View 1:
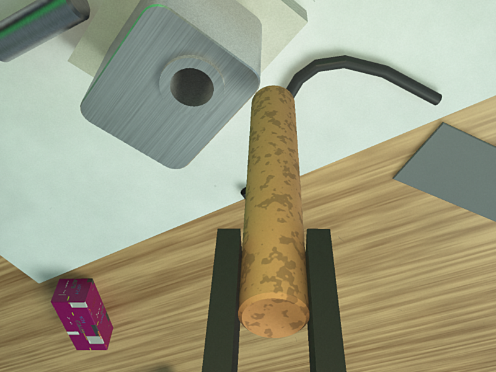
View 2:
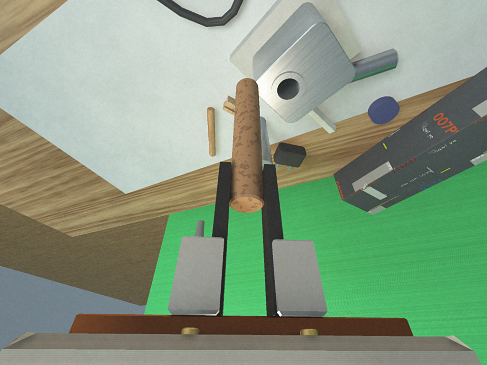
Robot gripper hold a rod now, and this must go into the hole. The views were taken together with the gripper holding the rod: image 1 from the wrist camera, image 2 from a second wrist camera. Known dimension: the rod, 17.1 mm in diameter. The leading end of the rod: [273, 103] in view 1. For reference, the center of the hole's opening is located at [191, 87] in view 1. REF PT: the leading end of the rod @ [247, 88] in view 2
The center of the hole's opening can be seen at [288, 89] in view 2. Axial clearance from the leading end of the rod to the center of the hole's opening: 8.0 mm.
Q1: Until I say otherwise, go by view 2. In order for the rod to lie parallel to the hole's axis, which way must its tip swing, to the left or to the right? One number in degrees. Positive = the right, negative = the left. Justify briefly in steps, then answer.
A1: Tip at [247, 88]
50 mm back along its center line: [247, 132]
If it were straight, that would be at [247, 129]
The difference has a component of 1.3 px to the left
At about 1.6 px/mm, that's 1.3 / 1.6 = 0.8 mm
Its tail end leans asin(0.8 / 50) = 1° that way, so its tip points to the right
Answer: -1
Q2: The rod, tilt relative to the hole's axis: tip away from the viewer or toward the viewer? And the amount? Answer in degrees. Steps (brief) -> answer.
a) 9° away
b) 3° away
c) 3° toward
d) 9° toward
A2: If it were straight, the rod would be seen about 28° from end-on
It's seen about 31° from end-on
Its tail end leans 31 - 28 = 3° away from the viewer, so its tip points toward the viewer
Answer: c
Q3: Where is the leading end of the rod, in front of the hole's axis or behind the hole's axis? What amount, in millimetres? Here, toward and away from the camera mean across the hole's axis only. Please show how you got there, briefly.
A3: View 2: tip at [247, 88], hole at [288, 89]
View 1: tip at [273, 103], hole at [191, 87]
Let g be the gap along the axis, d the offset away from view 2's camera, and s the offset to the right in view 2
s ≈ -31.1 mm
In view 2 it looks -10.0 mm out along the axis: 0.49 g + 0.86 d + 0.14 s = -10.0
In view 1 it looks -1.7 mm out along the axis: 0.53 g - 0.72 d + 0.45 s = -1.7
Solving: g = 8.0 mm, d = -11.2 mm
Answer: 11.2 mm in front
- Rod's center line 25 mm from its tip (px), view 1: [273, 138]
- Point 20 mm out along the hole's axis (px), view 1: [185, 115]
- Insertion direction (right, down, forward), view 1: [0.04, -0.67, 0.74]
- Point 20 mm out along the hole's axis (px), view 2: [291, 103]
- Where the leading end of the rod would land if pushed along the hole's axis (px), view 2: [247, 83]
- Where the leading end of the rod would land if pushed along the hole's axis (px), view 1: [273, 92]
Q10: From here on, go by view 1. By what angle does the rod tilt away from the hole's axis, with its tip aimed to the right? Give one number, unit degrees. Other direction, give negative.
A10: 0
